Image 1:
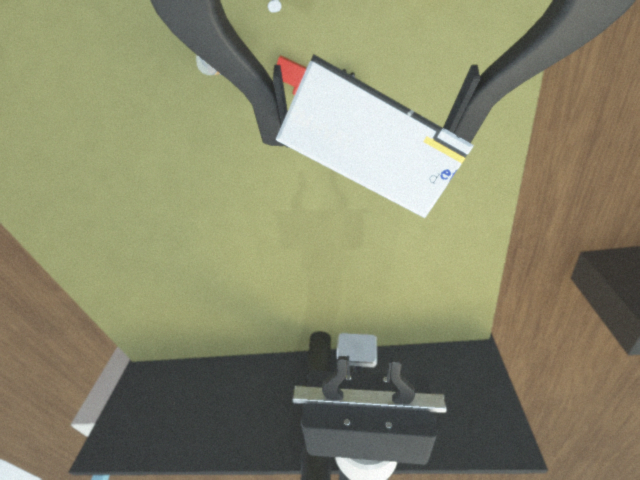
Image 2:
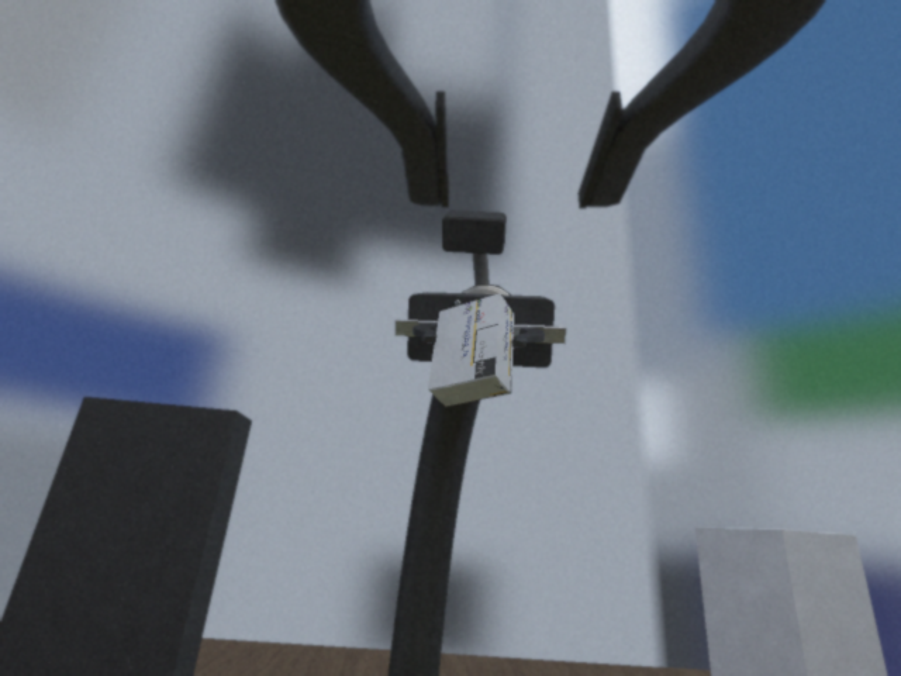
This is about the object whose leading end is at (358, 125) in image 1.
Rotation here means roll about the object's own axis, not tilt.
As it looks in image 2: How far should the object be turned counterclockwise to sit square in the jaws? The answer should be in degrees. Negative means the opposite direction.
-27
